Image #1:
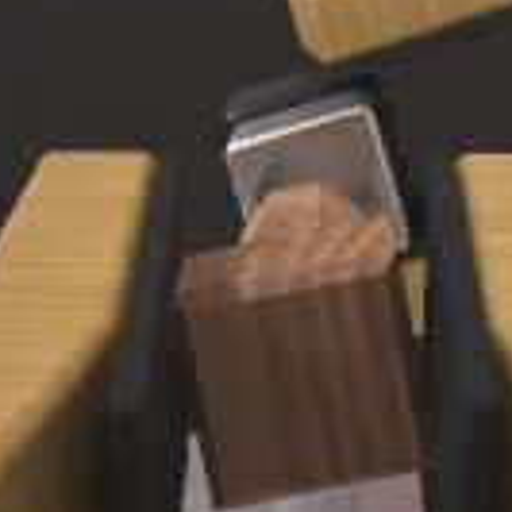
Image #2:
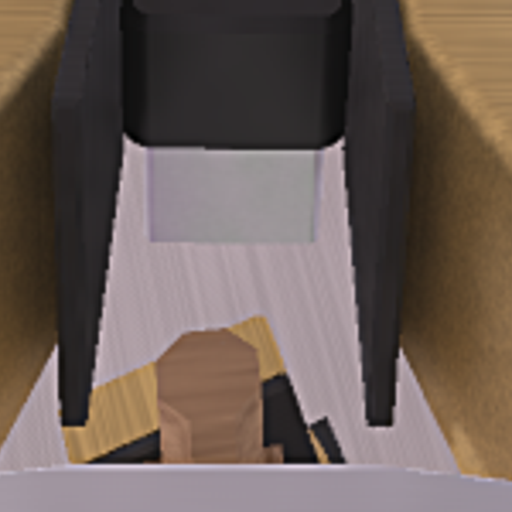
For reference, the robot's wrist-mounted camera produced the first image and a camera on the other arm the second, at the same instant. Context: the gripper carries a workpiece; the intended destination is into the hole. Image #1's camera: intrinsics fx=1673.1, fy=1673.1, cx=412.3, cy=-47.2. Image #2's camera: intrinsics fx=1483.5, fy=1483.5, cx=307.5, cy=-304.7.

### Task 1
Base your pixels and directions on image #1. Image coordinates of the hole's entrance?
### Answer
[317, 198]

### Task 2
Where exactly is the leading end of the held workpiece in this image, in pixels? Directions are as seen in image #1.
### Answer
[306, 244]

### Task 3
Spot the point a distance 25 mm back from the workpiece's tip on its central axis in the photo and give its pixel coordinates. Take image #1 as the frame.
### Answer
[304, 360]

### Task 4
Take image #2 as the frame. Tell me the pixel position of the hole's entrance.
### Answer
[233, 180]

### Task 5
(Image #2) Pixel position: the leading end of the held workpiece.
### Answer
[208, 372]

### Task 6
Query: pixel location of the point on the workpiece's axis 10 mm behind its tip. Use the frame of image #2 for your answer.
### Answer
[212, 444]

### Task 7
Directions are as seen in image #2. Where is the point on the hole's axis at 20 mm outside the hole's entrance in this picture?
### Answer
[229, 344]

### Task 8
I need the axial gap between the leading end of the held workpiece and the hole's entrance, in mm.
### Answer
23.9 mm

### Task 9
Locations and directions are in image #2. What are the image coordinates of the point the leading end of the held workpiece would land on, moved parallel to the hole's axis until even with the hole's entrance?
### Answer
[210, 180]

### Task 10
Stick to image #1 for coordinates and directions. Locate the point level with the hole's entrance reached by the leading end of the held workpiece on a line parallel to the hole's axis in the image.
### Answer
[311, 179]

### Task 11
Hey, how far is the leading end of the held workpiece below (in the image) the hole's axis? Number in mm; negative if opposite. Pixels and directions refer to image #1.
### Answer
-1.8

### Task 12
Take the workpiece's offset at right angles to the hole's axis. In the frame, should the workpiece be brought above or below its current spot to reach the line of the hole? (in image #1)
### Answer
Below

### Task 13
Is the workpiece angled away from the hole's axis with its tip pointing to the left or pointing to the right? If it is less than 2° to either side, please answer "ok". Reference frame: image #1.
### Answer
ok

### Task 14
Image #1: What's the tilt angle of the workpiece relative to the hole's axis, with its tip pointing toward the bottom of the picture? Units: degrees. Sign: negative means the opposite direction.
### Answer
-3

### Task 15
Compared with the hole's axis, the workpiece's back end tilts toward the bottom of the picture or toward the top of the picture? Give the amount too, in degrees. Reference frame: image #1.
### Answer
down, 3°

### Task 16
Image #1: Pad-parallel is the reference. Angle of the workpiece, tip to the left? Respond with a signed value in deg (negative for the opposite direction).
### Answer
0

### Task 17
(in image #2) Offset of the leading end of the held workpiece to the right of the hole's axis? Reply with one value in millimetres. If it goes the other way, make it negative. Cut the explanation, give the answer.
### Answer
-1.9
